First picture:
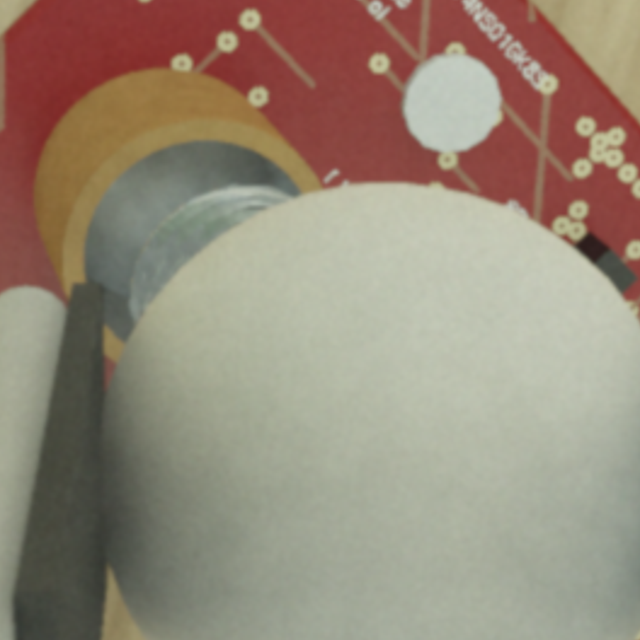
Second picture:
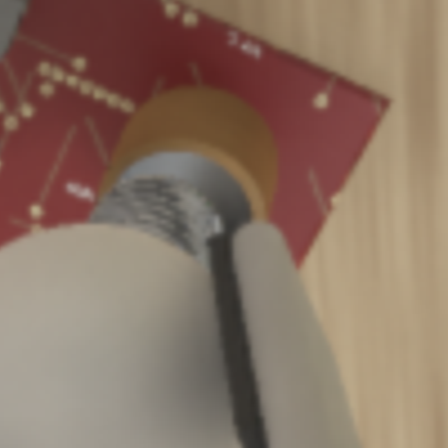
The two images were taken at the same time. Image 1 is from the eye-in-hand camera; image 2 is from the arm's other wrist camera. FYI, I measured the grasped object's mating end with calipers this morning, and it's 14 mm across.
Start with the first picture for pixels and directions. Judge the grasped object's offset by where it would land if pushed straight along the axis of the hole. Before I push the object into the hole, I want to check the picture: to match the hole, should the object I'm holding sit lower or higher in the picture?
higher

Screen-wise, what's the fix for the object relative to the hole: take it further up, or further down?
Take it further up on the screen.

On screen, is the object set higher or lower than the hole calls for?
lower

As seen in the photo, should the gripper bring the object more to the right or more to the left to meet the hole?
It should bring it more to the left.

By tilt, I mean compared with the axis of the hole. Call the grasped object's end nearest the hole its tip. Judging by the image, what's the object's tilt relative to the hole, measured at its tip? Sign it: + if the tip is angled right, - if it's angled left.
-3°
